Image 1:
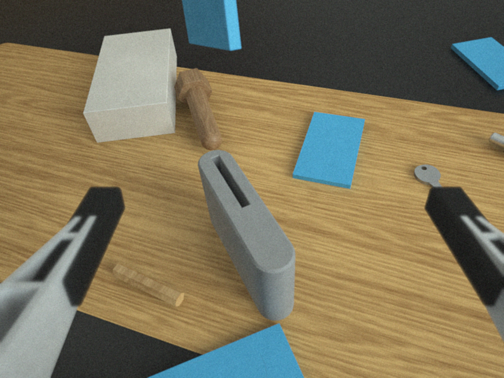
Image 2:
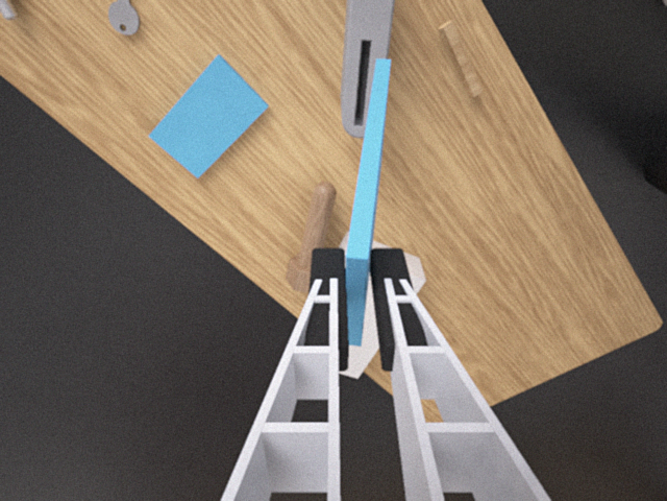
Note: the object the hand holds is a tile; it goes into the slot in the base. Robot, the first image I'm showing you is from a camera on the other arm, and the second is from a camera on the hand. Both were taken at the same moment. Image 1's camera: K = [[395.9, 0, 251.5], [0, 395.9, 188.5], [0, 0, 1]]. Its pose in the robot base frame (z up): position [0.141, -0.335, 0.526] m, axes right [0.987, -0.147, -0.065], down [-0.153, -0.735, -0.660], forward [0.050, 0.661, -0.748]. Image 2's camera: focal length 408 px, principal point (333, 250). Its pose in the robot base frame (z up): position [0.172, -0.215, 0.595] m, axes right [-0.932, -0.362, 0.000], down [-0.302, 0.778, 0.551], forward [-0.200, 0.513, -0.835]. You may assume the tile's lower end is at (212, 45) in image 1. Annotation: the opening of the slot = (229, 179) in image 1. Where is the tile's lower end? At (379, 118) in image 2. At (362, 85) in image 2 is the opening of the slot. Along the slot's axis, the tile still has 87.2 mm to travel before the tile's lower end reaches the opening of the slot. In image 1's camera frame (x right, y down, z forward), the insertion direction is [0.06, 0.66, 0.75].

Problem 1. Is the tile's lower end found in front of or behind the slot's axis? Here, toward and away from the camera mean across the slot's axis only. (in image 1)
in front

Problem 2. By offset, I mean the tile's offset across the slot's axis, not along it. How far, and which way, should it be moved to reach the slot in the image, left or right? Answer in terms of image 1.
2 mm left

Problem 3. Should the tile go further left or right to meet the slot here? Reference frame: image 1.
left

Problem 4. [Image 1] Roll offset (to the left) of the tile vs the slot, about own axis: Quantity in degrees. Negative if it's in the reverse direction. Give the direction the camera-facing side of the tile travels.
-4

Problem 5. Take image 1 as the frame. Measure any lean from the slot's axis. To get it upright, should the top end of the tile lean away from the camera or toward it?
toward

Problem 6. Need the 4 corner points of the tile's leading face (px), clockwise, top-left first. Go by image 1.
(189, 43), (198, 41), (241, 48), (230, 50)

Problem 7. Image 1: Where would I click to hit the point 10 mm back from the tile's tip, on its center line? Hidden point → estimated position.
(208, 19)

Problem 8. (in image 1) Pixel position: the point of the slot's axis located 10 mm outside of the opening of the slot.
(227, 167)

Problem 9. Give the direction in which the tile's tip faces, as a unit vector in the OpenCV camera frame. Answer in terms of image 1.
[0.10, 0.89, 0.45]

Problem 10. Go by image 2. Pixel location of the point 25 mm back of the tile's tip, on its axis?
(373, 164)

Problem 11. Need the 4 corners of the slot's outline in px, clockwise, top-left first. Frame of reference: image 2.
(361, 40), (371, 40), (362, 126), (354, 125)

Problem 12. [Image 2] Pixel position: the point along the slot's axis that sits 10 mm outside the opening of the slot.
(363, 89)

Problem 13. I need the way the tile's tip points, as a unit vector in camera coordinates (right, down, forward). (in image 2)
[0.14, -0.80, 0.59]

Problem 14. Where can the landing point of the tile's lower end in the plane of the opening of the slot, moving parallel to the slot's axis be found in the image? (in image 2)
(364, 72)

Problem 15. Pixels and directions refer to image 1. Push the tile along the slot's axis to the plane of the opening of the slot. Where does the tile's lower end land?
(233, 187)

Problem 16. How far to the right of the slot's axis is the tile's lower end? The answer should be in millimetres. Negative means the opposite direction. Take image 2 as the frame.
1
